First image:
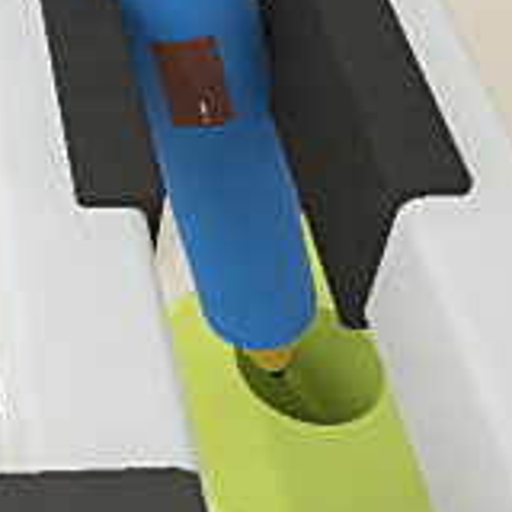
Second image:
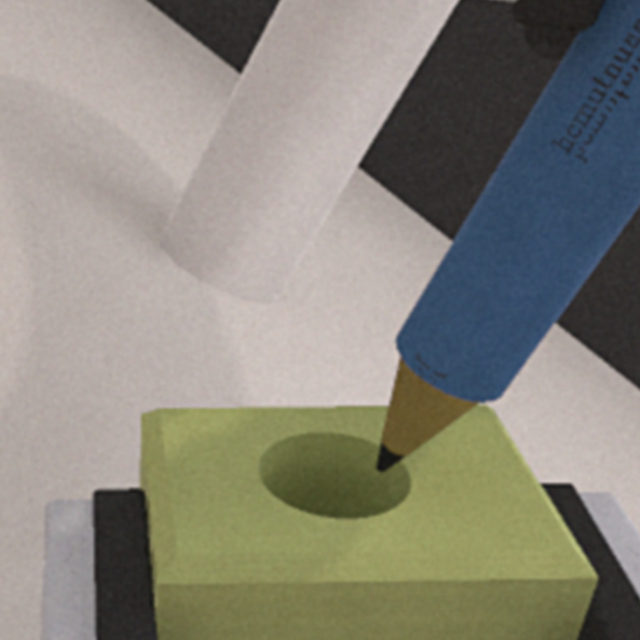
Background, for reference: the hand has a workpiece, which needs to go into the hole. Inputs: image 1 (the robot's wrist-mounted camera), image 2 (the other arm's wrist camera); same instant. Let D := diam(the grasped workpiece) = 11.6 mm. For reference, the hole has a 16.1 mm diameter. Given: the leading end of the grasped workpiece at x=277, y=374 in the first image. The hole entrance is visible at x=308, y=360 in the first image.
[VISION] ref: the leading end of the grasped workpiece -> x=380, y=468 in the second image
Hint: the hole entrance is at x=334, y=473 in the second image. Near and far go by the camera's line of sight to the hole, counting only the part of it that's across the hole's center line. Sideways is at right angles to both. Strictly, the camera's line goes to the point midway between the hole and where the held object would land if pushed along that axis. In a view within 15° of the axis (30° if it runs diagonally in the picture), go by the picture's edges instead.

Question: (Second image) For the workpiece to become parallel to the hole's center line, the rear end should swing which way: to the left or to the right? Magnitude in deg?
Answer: left, 18.5 degrees
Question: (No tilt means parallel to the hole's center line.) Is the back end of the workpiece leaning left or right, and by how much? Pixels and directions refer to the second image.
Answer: Right, 18.5°
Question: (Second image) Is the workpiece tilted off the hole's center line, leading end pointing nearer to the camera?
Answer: no
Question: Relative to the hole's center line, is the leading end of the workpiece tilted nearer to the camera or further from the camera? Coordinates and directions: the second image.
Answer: further
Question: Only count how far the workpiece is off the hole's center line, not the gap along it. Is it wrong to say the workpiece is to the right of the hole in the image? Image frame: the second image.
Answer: No
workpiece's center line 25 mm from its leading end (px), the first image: x=243, y=239
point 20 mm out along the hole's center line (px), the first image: x=345, y=238
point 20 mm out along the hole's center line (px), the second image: x=360, y=302
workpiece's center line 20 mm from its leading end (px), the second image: x=479, y=318
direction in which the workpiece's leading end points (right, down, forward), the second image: [-0.29, 0.70, 0.65]
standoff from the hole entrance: 1 mm
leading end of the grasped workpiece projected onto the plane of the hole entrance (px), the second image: x=379, y=475
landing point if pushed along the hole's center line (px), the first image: x=276, y=379
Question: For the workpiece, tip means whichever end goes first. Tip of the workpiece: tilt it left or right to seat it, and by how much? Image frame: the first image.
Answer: Left by 14.6°
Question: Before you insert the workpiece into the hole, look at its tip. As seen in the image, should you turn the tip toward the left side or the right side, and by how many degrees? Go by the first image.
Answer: The left side, 14.6 degrees
